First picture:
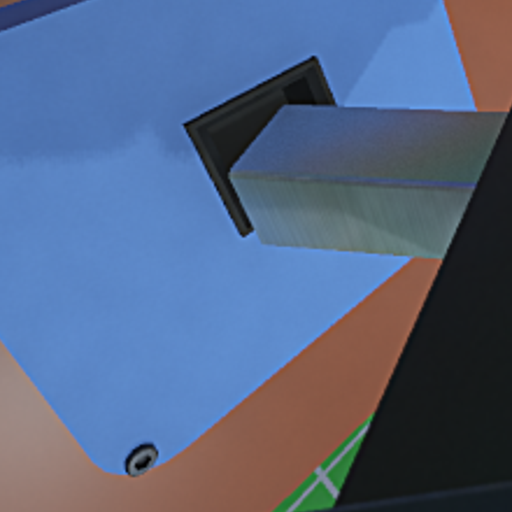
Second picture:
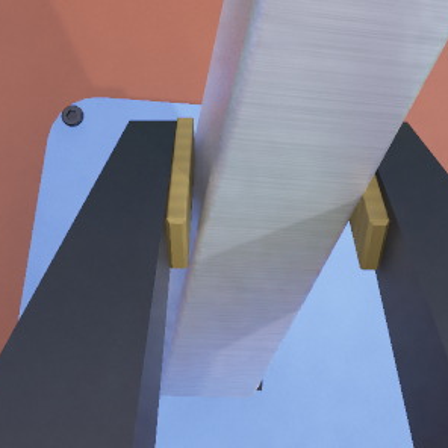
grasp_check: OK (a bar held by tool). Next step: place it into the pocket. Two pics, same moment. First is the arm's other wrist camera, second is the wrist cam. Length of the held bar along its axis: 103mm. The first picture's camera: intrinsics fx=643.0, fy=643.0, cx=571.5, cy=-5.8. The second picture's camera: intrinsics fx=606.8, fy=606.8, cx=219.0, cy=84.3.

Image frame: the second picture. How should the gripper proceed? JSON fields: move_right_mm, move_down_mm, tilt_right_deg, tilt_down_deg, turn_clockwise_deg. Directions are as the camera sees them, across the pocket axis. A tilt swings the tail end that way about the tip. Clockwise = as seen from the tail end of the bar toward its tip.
{"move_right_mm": -0.5, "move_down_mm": -5.1, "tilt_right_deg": -10, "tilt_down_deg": 30, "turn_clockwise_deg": 4}
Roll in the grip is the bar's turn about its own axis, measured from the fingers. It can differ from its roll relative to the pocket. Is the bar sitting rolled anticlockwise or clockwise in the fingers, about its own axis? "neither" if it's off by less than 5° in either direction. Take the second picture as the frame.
neither
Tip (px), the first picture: [275, 172]
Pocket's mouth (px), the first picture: [281, 145]
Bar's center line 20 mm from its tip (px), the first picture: [368, 178]
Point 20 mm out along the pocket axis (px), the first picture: [327, 173]
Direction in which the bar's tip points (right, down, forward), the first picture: [-0.98, 0.00, 0.18]
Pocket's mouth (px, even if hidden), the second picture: [204, 317]
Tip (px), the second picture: [205, 346]
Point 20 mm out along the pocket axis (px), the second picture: [200, 326]
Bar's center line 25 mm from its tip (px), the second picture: [225, 287]
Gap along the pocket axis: 7.3 mm
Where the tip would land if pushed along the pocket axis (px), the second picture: [206, 342]
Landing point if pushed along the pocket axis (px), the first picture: [260, 162]
